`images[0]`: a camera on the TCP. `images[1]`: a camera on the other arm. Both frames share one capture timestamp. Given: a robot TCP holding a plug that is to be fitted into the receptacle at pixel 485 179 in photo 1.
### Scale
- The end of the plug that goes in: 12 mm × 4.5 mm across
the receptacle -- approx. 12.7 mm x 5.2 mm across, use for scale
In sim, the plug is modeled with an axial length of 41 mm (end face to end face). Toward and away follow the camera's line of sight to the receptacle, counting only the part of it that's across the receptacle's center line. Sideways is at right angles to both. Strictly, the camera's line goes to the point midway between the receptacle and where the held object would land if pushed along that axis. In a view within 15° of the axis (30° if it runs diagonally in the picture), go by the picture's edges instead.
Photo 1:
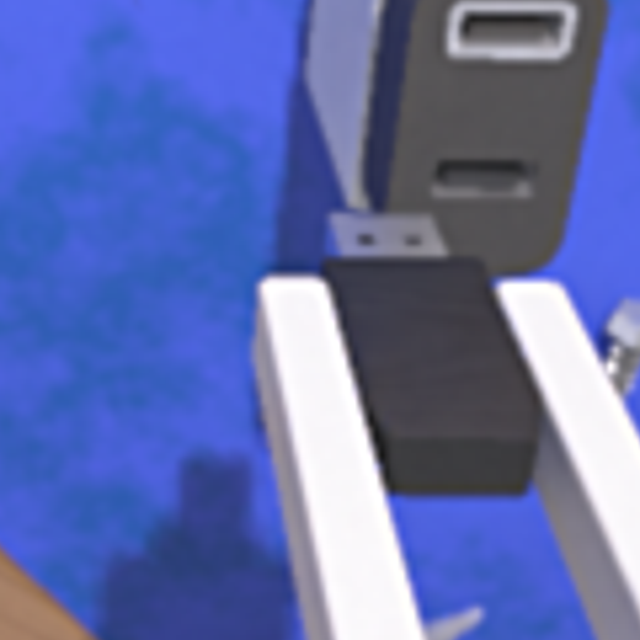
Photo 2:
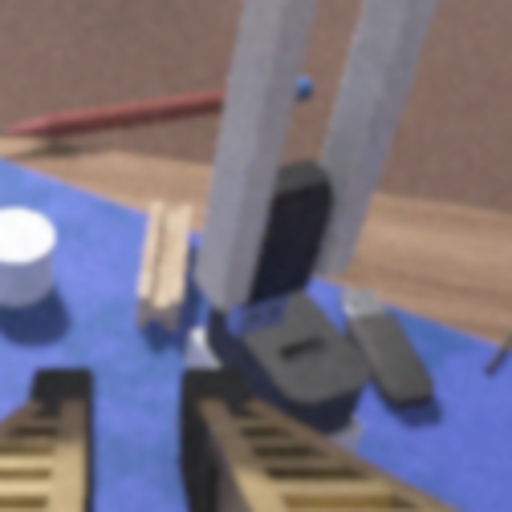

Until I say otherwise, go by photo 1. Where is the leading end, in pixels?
(377, 230)
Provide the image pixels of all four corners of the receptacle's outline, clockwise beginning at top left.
(437, 160), (539, 161), (533, 197), (432, 196)
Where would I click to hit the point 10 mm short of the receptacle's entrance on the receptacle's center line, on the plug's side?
(506, 221)
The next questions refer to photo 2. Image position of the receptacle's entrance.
(304, 349)
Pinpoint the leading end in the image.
(254, 325)
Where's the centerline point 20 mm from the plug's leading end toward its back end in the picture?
(271, 258)
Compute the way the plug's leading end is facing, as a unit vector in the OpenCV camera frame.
[-0.06, 0.65, 0.76]
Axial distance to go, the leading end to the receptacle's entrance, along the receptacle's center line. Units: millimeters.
13 mm
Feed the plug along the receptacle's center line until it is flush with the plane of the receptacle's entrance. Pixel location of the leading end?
(244, 365)
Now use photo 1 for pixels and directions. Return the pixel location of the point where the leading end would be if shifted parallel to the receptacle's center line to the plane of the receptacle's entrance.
(357, 172)
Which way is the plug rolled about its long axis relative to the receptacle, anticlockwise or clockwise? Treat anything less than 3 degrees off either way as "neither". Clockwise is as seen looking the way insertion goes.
neither
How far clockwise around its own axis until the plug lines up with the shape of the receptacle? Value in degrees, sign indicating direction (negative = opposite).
0.0
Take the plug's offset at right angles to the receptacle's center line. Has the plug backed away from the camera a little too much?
No
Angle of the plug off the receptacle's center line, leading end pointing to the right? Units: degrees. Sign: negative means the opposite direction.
0.0
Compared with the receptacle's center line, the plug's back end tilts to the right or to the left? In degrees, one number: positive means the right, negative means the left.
0.0
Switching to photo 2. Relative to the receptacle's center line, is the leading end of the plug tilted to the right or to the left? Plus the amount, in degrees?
0.0 degrees
